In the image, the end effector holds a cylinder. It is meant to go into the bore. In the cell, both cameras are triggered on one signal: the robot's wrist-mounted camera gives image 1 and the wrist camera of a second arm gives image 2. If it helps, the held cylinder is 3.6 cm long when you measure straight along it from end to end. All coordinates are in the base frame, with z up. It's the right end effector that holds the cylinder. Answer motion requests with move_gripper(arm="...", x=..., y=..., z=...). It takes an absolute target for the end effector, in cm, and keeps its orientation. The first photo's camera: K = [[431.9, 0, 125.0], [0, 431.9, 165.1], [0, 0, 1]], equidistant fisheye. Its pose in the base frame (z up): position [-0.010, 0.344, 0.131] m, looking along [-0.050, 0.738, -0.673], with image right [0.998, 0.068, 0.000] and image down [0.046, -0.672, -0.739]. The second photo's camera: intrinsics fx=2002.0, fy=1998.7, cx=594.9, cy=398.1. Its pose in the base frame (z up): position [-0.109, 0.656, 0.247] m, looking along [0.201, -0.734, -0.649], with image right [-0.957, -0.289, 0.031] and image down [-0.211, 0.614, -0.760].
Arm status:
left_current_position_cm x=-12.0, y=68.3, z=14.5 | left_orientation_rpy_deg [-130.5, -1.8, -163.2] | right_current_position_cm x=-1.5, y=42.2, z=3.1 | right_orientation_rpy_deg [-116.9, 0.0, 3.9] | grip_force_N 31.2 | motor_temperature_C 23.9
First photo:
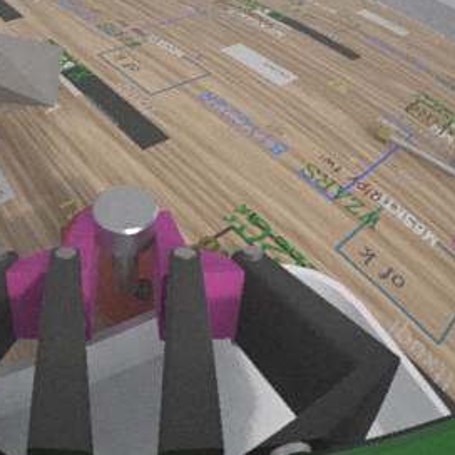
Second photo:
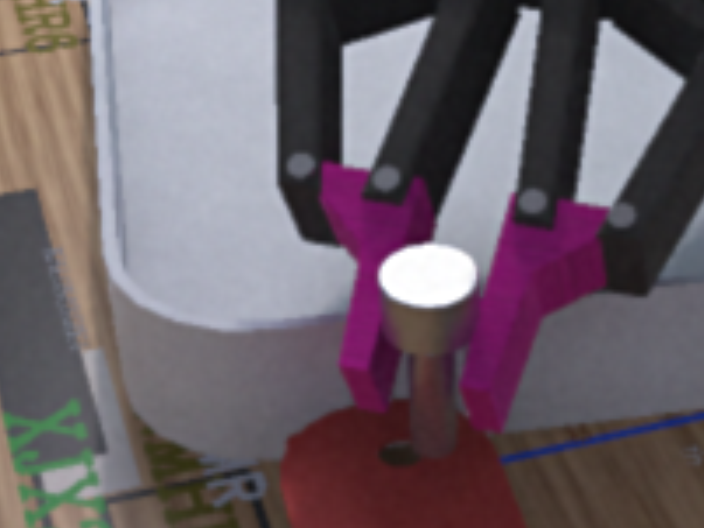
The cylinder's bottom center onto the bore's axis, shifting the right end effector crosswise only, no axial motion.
move_gripper(arm="right", x=-0.9, y=42.3, z=3.1)

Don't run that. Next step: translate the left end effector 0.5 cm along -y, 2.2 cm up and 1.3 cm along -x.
move_gripper(arm="left", x=-13.3, y=67.8, z=16.7)
